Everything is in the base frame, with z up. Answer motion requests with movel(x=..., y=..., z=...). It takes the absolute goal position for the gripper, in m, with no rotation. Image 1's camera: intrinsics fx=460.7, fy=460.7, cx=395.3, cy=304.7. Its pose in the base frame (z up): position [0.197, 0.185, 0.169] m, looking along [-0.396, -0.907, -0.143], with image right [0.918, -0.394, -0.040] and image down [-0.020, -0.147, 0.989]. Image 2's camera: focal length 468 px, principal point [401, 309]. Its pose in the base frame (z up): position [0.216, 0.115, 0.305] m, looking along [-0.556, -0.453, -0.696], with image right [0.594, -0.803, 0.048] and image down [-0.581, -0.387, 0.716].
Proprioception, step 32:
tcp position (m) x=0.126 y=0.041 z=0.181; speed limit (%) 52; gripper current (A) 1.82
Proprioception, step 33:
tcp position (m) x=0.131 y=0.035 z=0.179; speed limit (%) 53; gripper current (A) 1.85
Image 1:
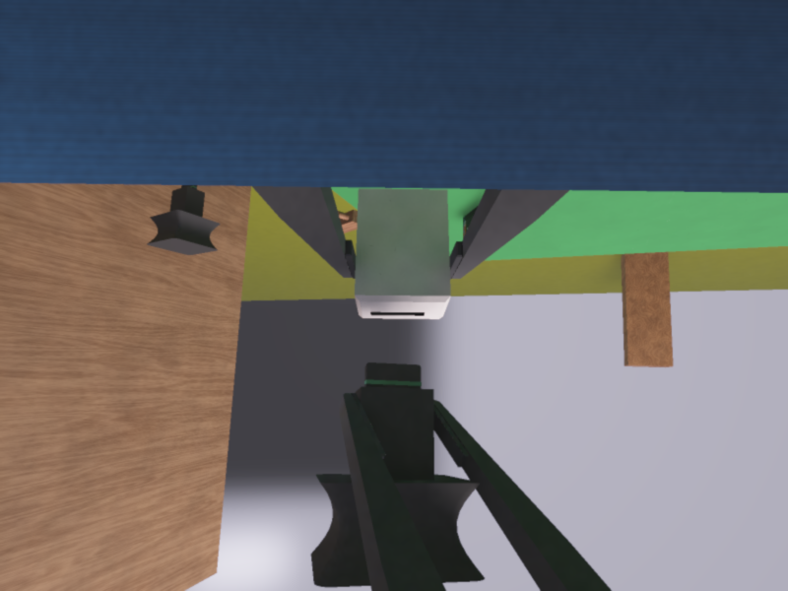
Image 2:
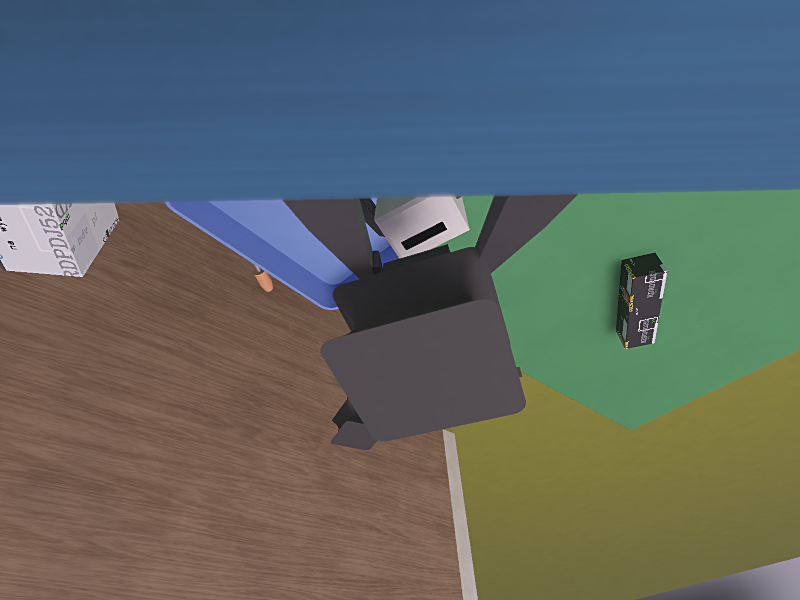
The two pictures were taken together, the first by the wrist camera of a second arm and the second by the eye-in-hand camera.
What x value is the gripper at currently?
0.131

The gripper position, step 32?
x=0.126 y=0.041 z=0.181

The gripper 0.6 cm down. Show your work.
Now at x=0.131 y=0.035 z=0.179
Move by x=0.000 y=0.000 z=-0.006
x: 0.131 + 0.000 = 0.131
y: 0.035 + 0.000 = 0.035
z: 0.179 - 0.006 = 0.173
So: movel(x=0.131, y=0.035, z=0.173)

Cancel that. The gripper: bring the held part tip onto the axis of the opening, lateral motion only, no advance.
movel(x=0.132, y=0.035, z=0.179)
